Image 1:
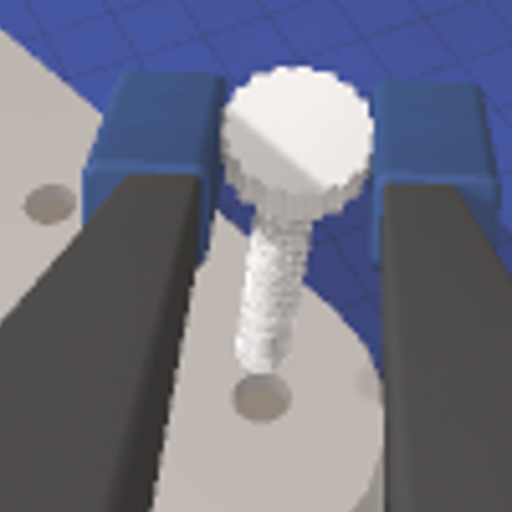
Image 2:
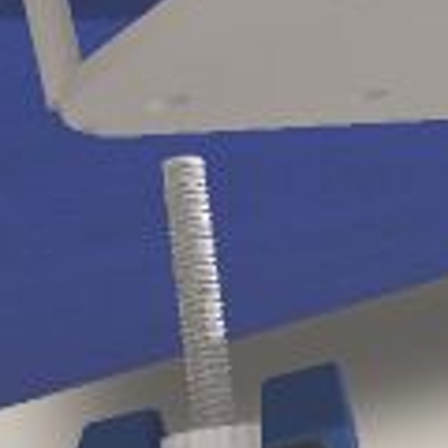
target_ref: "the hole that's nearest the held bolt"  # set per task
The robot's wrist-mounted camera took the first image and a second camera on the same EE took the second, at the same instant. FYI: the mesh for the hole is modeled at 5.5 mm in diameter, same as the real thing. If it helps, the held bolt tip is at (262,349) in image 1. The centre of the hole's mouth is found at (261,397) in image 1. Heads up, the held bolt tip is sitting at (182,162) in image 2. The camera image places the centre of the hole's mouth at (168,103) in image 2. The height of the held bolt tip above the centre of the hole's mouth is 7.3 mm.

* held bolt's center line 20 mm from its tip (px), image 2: (203,331)
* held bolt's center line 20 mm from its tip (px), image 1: (281,232)
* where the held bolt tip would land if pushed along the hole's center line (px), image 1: (262,397)
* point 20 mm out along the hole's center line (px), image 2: (208,268)
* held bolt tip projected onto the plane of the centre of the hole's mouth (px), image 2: (167,103)
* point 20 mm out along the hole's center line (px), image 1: (262,258)
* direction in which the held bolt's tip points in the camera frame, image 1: [-0.12, 0.70, 0.70]
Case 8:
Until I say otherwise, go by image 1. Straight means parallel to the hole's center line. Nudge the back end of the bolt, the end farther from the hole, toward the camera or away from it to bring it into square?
Away from it
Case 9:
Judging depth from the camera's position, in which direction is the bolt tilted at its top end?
Toward the camera's position
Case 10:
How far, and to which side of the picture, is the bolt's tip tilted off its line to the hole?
5° to the left
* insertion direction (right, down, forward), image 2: [-0.24, -0.96, 0.16]
